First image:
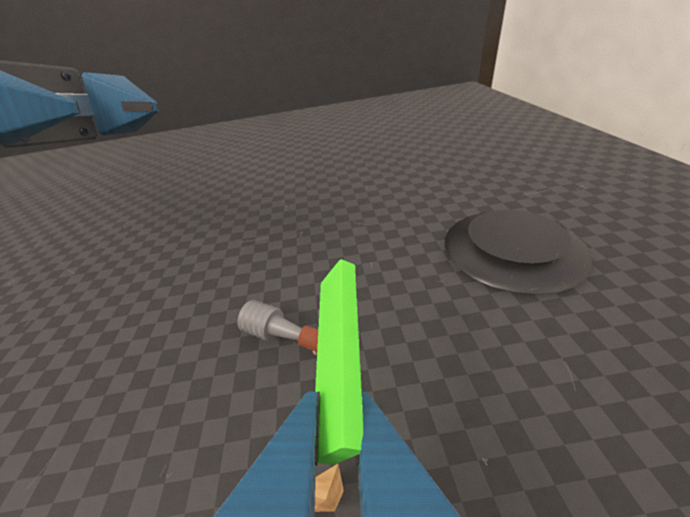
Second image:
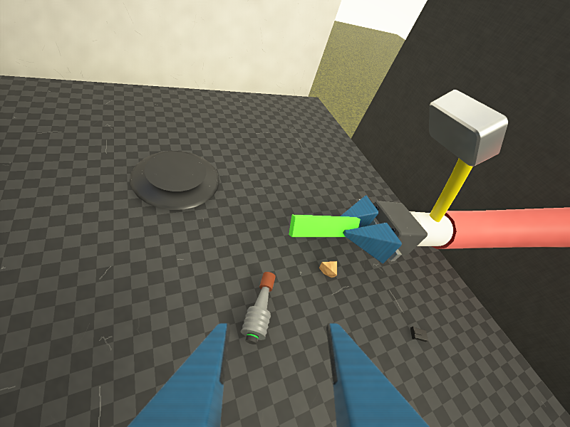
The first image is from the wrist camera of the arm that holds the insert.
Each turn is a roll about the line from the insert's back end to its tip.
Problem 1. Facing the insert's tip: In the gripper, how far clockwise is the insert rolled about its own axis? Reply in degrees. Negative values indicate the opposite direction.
-29
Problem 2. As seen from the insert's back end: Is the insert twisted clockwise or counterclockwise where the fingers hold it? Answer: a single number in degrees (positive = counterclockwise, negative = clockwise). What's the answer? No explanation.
-29
